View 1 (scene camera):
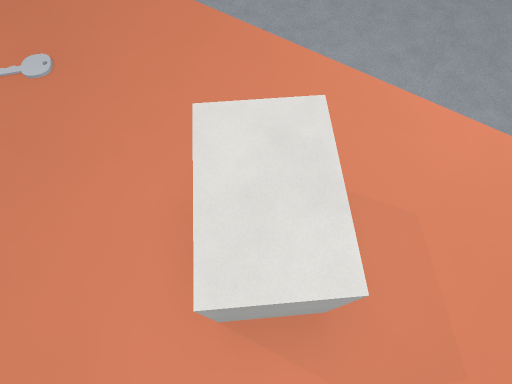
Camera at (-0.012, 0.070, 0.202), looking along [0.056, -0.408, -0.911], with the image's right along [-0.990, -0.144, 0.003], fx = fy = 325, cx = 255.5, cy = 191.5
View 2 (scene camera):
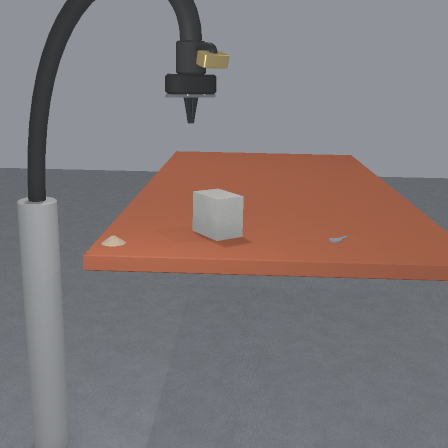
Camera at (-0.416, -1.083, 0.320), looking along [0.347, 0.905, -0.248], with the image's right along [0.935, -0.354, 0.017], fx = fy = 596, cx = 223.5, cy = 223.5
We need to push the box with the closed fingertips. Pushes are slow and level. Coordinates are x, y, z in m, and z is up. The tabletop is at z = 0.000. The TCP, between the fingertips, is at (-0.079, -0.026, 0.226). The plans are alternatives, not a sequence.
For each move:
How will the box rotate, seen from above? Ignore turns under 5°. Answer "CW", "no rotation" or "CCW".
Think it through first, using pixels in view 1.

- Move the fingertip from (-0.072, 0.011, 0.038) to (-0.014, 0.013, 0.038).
Center of mass: (266, 220)
Path: (385, 234) to (275, 221)
Looking along the push, its line passes 0.001 m right of the center of mass.
That leaves almost no lever to turn it.
Answer: no rotation

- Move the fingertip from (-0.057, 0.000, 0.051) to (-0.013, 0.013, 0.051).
Center of mass: (266, 220)
Path: (363, 201) to (274, 214)
Looking along the push, its line passes 0.001 m left of the center of mass.
That leaves almost no lever to turn it.
Answer: no rotation

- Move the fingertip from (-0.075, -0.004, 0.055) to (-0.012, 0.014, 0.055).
Center of mass: (266, 220)
Path: (402, 195) to (273, 213)
Looking along the push, its line passes 0.001 m left of the center of mass.
That leaves almost no lever to turn it.
Answer: no rotation
